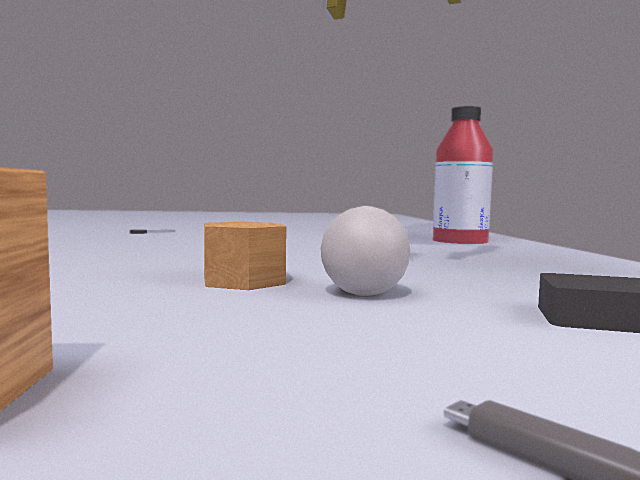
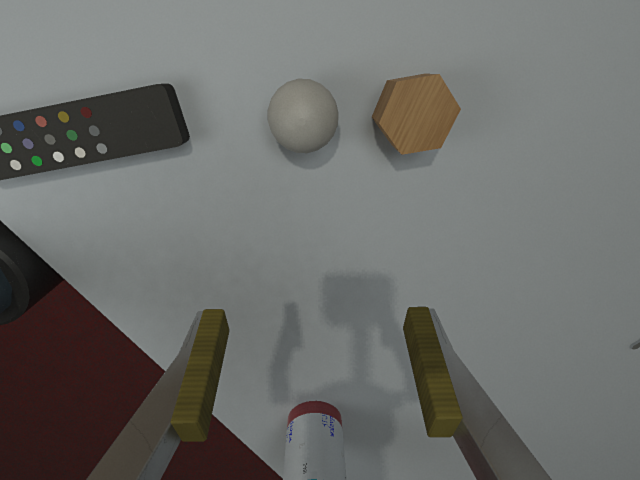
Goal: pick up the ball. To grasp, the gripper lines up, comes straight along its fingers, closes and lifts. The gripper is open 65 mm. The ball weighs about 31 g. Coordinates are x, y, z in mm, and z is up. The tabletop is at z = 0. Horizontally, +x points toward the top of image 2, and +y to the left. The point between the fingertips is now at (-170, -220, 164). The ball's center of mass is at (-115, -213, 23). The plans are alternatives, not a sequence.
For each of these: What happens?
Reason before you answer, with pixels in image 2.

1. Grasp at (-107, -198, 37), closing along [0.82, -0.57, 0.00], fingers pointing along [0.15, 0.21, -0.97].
Open fingertips: (252, 151) and (308, 57)
Their height above the table: 37 mm
Way in: clear.
The fingers overlap it by 9 mm from their tips.
They meet a corner or a slope.
That's too steep for friction to hold.
Answer: It slips out of the fingers as they lift.

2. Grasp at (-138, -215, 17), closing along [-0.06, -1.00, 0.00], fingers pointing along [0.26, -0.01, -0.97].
Open fingertips: (259, 147) and (353, 152)
Their height above the table: 17 mm
Way in: clear.
The fingers overlap it by 14 mm from their tips.
They only catch its edge, so the first finger pushes it aside.
Answer: A finger catches its edge, and pushes it aside.
